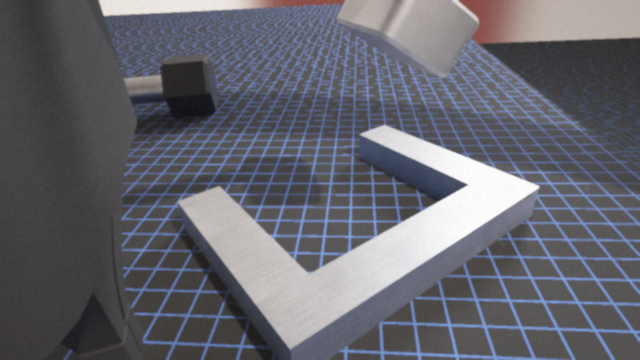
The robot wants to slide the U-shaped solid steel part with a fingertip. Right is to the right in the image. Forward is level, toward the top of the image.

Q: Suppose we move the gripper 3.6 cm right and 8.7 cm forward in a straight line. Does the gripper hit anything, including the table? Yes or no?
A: Yes
